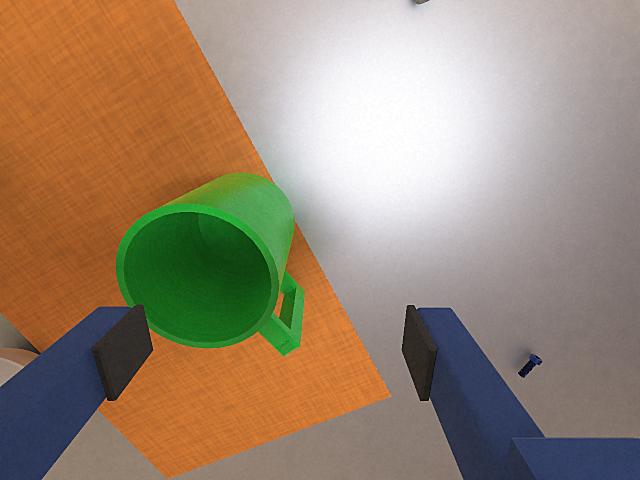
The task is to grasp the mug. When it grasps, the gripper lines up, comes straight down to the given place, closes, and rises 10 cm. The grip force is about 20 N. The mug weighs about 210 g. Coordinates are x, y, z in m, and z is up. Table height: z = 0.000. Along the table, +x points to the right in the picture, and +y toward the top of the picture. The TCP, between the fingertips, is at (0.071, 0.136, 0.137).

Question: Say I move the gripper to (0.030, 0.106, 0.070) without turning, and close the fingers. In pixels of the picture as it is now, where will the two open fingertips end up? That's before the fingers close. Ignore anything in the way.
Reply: (147, 299) and (292, 300)

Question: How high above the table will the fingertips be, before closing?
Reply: 0.070 m

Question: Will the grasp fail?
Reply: No.
